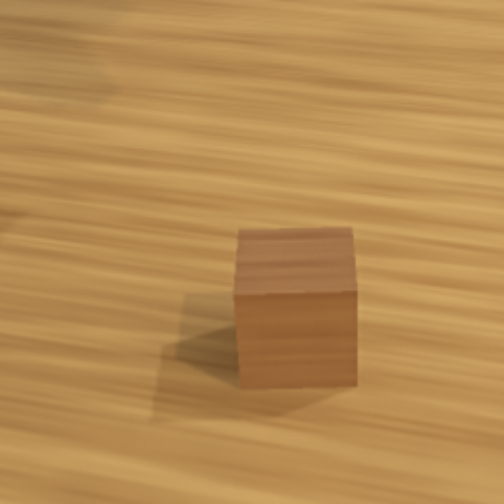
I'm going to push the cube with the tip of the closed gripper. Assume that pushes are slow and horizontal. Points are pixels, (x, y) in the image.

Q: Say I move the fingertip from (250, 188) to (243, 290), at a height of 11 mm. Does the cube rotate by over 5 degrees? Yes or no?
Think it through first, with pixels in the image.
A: In the image, it goes mostly down.
The center of mass is at (297, 307). Projected to the push's height, it's at (297, 313).
The push's line passes left of the center of mass.
Pushing down, left of the center of mass, turns it counterclockwise.
Answer: Yes
